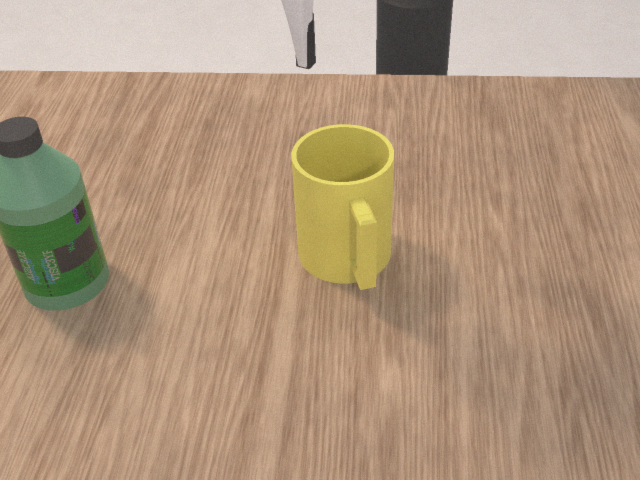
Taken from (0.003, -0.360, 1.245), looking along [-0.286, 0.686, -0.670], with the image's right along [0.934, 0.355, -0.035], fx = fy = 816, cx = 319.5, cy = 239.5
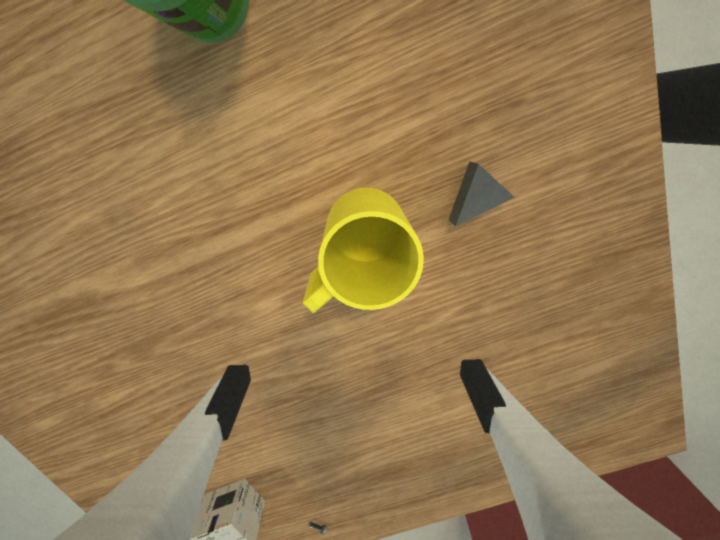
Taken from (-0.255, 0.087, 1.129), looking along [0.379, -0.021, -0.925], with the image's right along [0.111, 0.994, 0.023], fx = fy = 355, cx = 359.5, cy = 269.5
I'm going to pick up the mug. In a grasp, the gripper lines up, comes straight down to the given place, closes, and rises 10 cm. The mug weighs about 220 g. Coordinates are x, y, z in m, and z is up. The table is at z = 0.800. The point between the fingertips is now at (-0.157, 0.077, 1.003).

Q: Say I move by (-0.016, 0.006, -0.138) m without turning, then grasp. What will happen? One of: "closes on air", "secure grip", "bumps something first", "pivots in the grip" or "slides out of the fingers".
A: secure grip

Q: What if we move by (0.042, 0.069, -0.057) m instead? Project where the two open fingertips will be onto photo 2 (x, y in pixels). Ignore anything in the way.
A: (400, 356) and (545, 353)

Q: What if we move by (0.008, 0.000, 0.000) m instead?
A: (254, 387) and (460, 382)
